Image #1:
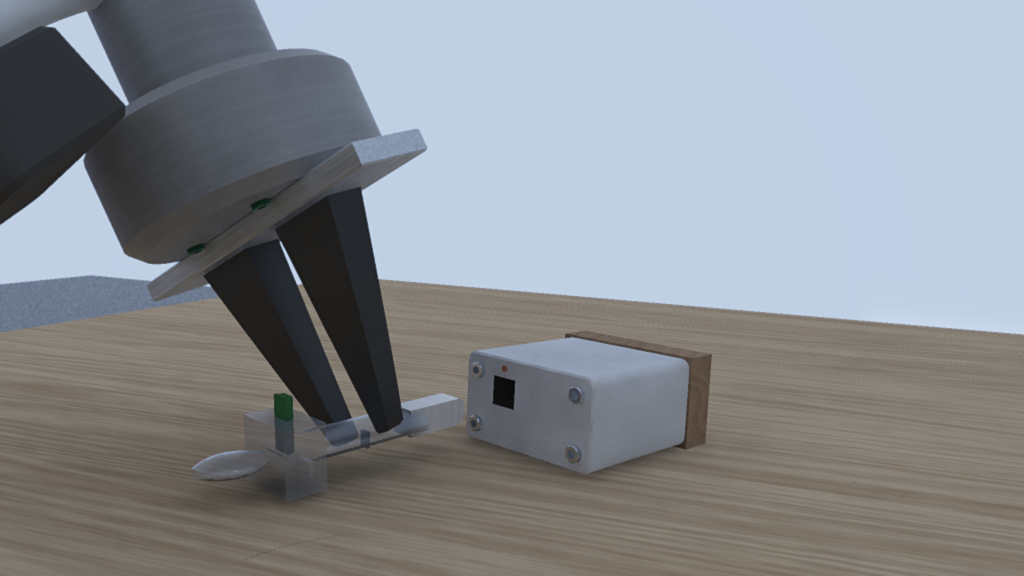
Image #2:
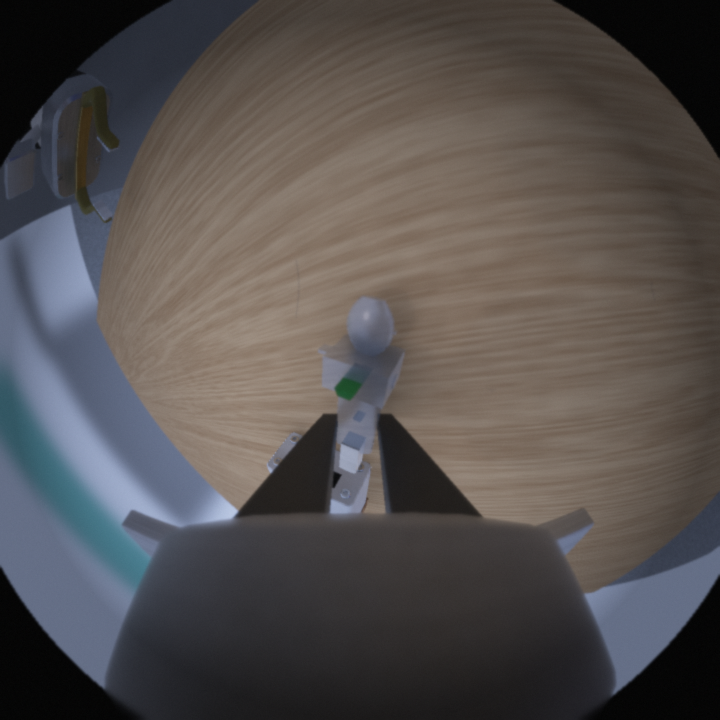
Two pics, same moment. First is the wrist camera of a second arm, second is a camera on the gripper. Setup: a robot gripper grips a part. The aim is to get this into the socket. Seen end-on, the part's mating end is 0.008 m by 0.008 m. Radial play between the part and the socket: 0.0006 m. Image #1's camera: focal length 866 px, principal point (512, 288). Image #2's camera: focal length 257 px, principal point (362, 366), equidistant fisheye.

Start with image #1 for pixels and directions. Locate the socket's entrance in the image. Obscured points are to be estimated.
(503, 392)

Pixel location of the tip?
(459, 406)

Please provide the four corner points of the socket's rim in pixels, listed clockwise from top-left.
(493, 374), (515, 380), (513, 410), (492, 403)

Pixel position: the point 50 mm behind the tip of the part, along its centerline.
(315, 443)

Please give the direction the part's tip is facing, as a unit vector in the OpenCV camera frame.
[0.72, -0.10, 0.69]

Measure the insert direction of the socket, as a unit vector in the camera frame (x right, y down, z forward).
[0.69, -0.05, 0.72]

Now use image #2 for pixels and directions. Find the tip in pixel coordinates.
(350, 468)

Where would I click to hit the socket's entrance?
(330, 478)

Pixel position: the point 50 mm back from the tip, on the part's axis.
(361, 388)

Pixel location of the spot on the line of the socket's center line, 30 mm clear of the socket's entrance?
(327, 444)

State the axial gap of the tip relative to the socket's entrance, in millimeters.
9.8 mm

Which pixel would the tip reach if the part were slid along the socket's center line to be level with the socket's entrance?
(349, 477)

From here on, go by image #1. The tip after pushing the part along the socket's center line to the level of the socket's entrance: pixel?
(483, 401)

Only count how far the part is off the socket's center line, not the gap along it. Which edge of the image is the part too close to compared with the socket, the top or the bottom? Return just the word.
bottom

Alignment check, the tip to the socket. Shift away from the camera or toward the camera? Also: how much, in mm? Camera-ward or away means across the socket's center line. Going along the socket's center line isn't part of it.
toward, 9.8 mm

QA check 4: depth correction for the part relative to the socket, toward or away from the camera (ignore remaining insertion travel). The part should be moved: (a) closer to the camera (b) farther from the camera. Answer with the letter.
a

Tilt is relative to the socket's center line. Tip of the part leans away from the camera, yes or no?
No

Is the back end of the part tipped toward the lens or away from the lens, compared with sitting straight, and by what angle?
Away from the lens, 3.0°

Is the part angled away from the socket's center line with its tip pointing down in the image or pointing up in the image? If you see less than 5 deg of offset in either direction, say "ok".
ok

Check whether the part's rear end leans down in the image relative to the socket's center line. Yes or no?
yes

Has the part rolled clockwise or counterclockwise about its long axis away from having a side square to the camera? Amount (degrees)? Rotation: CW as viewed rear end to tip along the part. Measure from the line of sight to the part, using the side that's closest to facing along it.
clockwise, 21.6 deg

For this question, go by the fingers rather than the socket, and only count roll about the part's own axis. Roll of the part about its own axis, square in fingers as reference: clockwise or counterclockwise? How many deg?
clockwise, 23.8 deg

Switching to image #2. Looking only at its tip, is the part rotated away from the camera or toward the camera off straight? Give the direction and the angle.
Toward the camera, 2.1°
